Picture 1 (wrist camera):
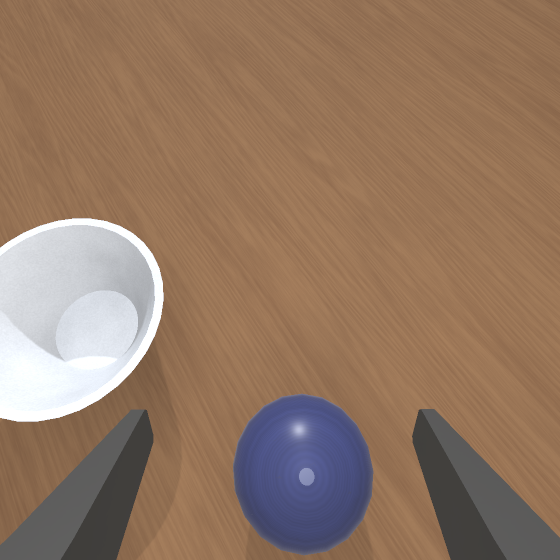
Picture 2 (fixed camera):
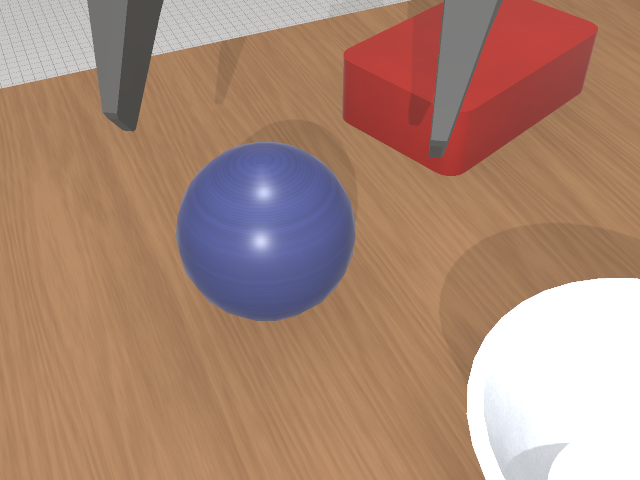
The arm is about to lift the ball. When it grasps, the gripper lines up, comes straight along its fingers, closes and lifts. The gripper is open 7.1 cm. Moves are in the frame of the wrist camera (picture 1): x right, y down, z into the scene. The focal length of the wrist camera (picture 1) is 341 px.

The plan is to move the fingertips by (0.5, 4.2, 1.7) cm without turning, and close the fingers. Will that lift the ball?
No.
